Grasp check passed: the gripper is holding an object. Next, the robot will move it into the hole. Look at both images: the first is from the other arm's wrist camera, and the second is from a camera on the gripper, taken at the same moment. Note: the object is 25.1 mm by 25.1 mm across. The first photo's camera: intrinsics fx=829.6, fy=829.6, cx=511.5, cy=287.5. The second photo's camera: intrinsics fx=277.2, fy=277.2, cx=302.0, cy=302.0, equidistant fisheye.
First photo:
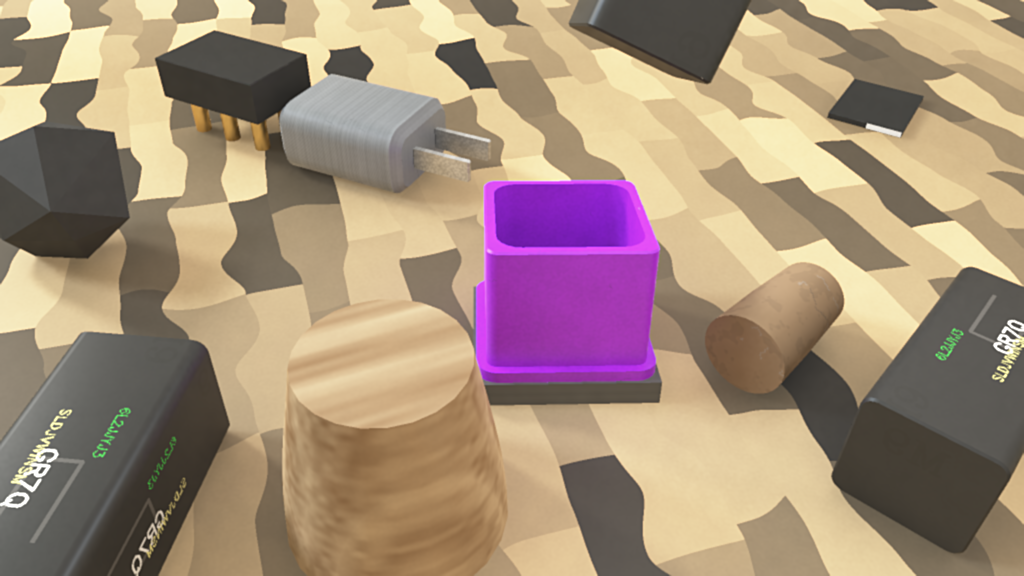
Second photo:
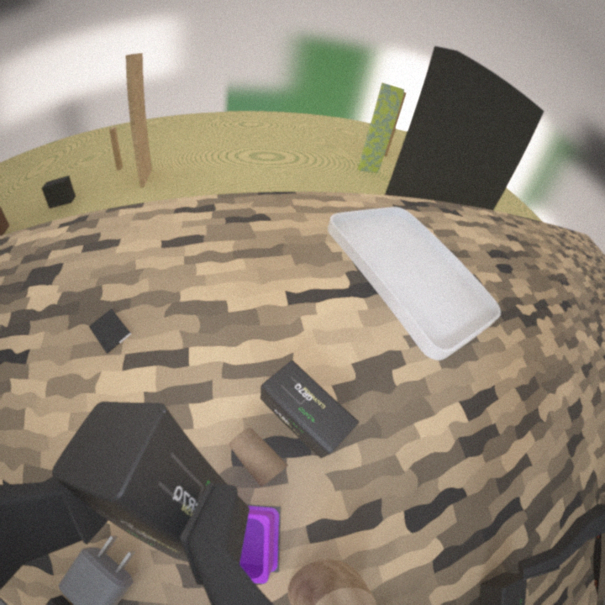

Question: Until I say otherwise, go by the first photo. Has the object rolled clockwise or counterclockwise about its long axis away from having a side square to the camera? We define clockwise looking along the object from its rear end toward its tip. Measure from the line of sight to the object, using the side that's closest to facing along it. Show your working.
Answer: Across its tip, its midline runs from [577, 26] to [690, 80]
Square to the camera, that would run from [576, 26] to [693, 81]
So it's rolled about 13° counterclockwise
Answer: Counterclockwise
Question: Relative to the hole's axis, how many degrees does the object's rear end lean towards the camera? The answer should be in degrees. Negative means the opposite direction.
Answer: -19
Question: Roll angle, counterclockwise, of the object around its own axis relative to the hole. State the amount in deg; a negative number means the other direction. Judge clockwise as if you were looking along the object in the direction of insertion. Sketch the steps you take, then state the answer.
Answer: Across its tip, its midline runs from [577, 26] to [690, 80]
Matched to the hole, that would run from [577, 26] to [690, 80]
So it's rolled about 0°
Answer: 0
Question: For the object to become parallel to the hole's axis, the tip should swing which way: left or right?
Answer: Right
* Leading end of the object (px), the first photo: [635, 53]
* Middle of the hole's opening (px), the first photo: [566, 213]
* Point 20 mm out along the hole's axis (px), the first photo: [570, 122]
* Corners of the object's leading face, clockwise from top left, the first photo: [567, 25], [589, 26], [710, 85], [673, 77]
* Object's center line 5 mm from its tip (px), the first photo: [647, 28]
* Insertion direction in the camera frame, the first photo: [-0.01, 0.85, 0.52]
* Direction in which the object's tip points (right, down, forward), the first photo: [-0.41, 0.88, 0.24]
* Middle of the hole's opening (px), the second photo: [229, 546]
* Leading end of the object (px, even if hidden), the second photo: [209, 532]
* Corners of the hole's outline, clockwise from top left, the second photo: [198, 510], [264, 519], [263, 579], [195, 569]
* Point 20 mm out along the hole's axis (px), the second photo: [216, 555]
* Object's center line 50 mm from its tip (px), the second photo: [108, 446]
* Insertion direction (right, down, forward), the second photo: [-0.01, 0.63, 0.78]
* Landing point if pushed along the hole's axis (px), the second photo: [232, 523]
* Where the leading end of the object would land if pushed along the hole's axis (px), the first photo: [620, 214]
